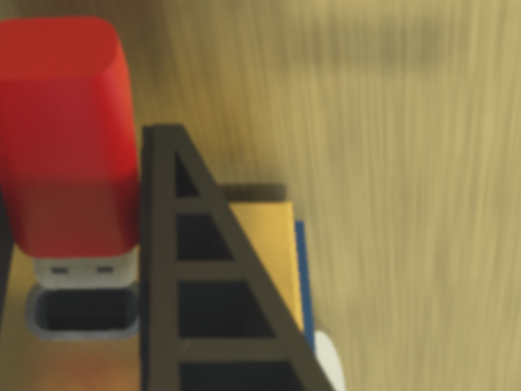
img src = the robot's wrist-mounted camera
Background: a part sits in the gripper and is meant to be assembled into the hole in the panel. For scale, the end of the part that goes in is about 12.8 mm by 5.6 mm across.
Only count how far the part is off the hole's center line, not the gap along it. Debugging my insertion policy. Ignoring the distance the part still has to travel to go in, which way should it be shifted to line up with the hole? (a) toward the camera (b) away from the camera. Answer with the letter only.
a

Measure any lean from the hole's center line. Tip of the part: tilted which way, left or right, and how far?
1.8° to the right

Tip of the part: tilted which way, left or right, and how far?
1.8° to the right

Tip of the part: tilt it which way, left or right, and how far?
1.8° to the left

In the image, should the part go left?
Yes

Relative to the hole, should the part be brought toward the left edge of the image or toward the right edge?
It should be brought toward the left edge.

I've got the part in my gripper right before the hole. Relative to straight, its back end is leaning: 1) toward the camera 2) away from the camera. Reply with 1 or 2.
2

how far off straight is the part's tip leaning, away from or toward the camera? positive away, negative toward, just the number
-3.1°
